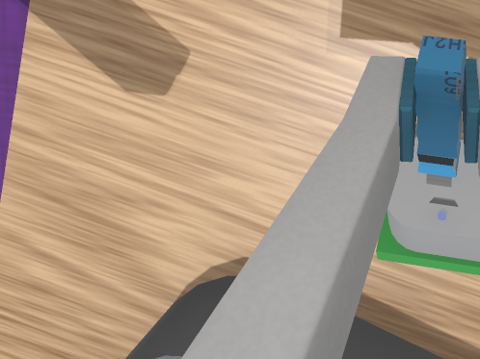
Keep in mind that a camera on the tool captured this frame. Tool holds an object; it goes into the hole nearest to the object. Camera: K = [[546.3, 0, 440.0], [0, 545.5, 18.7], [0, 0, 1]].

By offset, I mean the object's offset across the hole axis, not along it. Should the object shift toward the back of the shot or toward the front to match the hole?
Toward the front
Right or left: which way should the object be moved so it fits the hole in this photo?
right
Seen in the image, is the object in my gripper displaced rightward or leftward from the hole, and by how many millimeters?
Leftward, 1.2 mm
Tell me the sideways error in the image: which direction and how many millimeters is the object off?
Left, 1.2 mm
